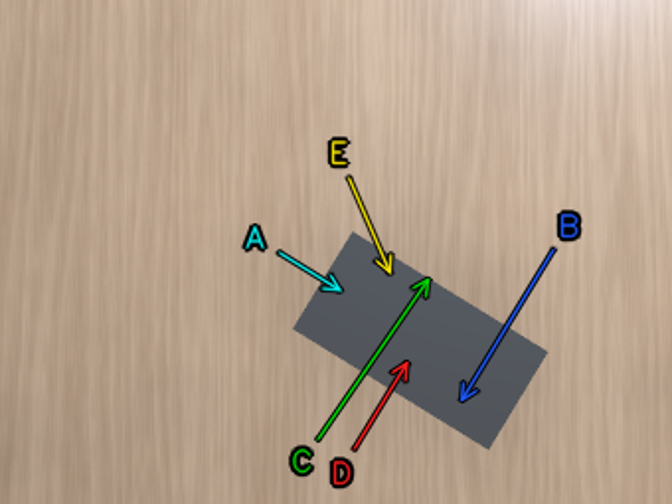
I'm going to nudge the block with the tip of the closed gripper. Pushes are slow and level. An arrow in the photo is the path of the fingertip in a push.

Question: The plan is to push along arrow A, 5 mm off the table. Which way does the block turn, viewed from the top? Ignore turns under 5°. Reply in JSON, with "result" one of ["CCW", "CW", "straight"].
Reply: {"result": "straight"}
